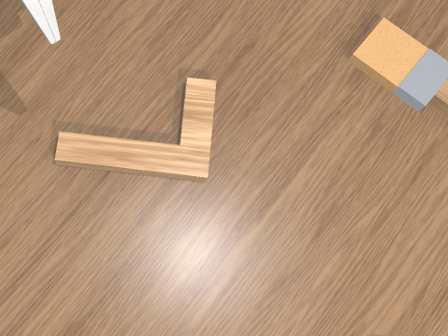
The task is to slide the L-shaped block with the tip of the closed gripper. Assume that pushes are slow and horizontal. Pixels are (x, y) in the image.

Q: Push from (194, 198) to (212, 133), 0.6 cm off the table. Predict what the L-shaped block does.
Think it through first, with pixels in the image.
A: In the image, it goes mostly up.
The center of mass is at (153, 143).
The push's line passes right of the center of mass.
Pushing up, right of the center of mass, turns it counterclockwise.
Answer: It slides, and turns counterclockwise by about 35° (seen from above).
